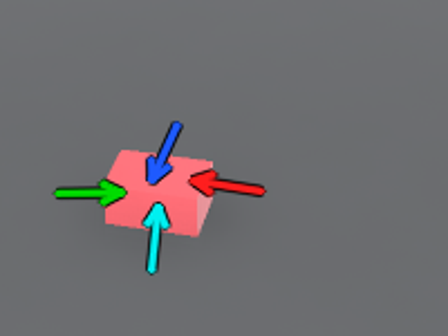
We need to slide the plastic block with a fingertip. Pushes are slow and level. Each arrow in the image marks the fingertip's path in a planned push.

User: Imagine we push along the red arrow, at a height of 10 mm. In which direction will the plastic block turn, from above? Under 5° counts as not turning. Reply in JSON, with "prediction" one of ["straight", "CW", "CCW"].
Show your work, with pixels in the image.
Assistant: The push goes from (261, 191) to (193, 180).
In the image, it goes mostly left.
The center of mass is at (159, 192).
The push's line passes above the center of mass.
Pushing left, above the center of mass, turns it counterclockwise.
Answer: {"prediction": "CCW"}
